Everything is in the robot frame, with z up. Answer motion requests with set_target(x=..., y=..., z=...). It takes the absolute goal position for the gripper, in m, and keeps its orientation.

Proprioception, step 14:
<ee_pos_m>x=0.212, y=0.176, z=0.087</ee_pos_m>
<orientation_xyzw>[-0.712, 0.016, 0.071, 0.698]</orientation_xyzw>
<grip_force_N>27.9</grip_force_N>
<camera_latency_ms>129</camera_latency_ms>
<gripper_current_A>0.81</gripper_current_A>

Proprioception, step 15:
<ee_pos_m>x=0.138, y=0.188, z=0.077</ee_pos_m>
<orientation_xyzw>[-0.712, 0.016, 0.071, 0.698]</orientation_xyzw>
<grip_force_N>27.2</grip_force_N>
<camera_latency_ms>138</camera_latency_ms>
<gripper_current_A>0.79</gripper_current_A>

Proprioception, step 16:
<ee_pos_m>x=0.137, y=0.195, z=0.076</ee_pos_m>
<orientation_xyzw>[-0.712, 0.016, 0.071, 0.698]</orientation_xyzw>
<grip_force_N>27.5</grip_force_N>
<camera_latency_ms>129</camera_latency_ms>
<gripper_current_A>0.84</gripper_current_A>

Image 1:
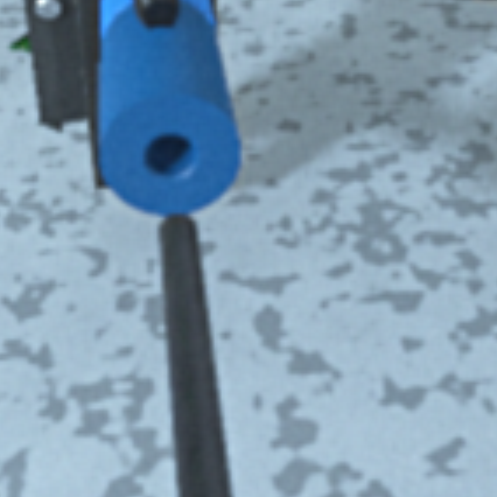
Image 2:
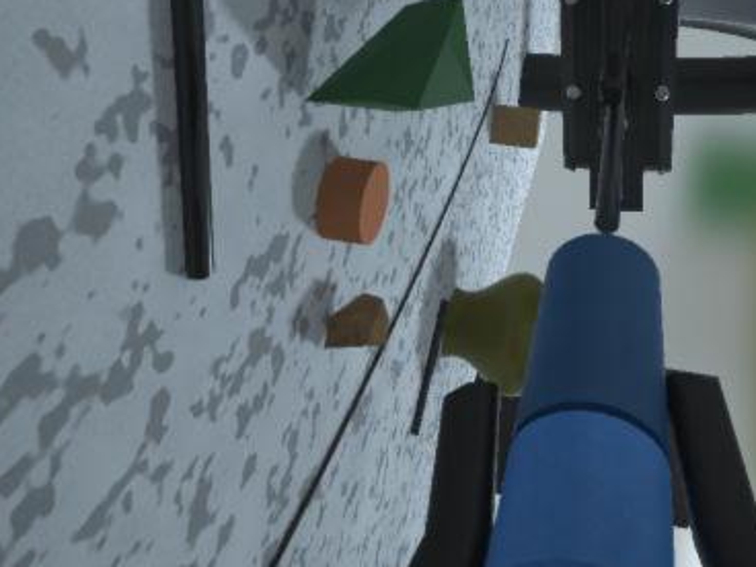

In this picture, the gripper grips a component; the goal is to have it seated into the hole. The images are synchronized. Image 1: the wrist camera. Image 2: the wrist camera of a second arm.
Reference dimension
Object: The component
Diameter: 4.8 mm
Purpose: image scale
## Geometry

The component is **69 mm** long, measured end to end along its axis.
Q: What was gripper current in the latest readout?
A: 0.84 A
